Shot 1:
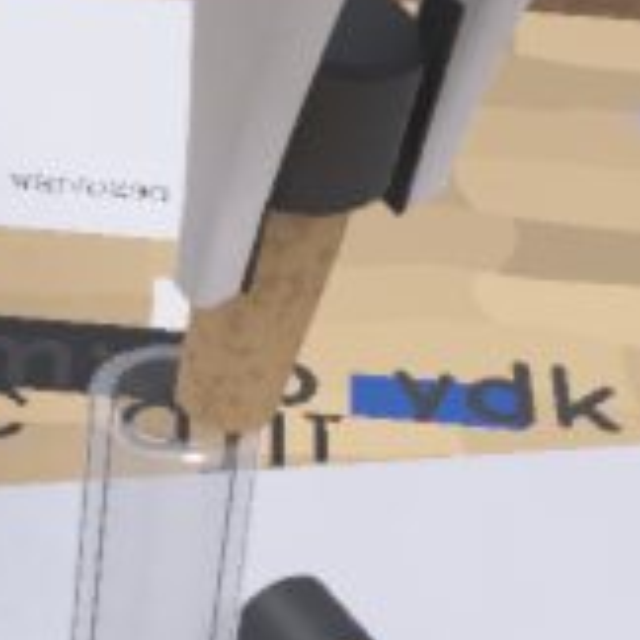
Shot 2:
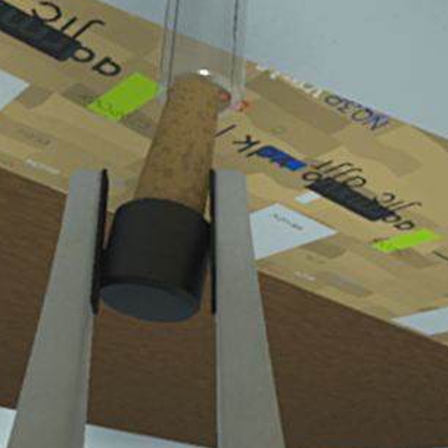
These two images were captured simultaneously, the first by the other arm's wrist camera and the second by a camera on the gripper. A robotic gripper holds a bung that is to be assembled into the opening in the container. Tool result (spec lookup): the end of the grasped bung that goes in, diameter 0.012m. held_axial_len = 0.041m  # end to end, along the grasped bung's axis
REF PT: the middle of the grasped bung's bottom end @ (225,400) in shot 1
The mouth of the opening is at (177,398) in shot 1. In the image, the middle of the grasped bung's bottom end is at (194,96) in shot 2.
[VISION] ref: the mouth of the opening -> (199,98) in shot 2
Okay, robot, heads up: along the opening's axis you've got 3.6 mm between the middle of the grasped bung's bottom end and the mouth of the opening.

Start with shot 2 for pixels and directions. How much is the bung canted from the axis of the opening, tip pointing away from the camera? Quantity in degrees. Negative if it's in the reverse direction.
+3

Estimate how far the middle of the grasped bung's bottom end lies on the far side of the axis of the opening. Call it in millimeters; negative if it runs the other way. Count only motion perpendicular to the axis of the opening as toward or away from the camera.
-5.9

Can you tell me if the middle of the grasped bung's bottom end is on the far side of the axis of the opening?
No
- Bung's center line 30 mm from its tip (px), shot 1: (302,124)
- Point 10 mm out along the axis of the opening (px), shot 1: (186,313)
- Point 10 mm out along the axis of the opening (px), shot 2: (195,144)
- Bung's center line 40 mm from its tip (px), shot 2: (146,300)
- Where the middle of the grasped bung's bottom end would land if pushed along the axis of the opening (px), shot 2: (196,79)
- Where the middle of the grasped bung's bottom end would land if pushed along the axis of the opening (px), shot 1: (222,431)

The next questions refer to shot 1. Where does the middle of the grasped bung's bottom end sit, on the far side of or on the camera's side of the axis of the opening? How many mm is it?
Camera's side, 4.0 mm

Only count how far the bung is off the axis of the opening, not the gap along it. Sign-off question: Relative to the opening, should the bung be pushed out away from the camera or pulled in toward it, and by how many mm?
Out away from the camera, 4.0 mm
